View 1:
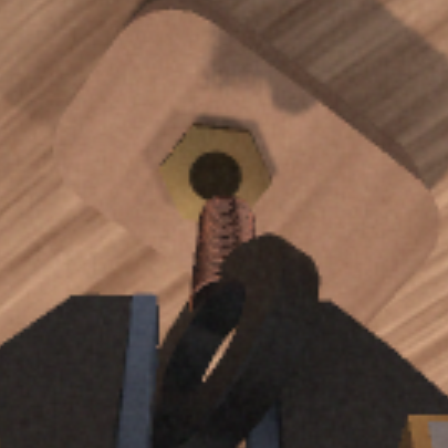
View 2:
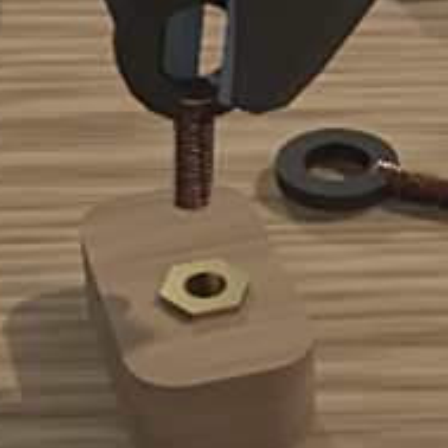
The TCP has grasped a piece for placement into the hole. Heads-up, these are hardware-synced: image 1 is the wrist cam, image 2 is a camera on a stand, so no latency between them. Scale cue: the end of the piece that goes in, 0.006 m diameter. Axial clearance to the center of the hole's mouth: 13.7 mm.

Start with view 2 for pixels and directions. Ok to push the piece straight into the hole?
No. Tilt the piece's rear end 4° left and 5° towards the camera, pivoting on its tip. Shift the piece 1 mm right and 1 mm towards the camera. Then slide it straight in.
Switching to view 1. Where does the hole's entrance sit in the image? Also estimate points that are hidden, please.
[215, 176]
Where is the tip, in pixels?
[227, 218]
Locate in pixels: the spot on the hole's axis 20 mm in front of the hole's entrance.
[207, 239]
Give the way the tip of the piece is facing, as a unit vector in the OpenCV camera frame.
[0.04, -0.59, 0.81]
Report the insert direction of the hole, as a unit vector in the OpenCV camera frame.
[0.04, -0.49, 0.87]
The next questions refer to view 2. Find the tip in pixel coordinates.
[191, 202]
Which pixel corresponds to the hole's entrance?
[205, 285]
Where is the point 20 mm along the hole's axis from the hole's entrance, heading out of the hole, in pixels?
[198, 169]
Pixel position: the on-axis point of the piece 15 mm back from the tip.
[194, 104]
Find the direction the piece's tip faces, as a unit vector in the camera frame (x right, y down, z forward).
[-0.08, 0.81, 0.57]
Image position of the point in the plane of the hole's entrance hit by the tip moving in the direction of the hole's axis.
[196, 280]
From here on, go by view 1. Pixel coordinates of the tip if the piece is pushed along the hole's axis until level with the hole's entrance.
[230, 178]
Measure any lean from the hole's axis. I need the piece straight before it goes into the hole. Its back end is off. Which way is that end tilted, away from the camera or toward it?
Away from the camera.
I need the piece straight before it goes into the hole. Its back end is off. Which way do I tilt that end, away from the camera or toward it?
Toward the camera.
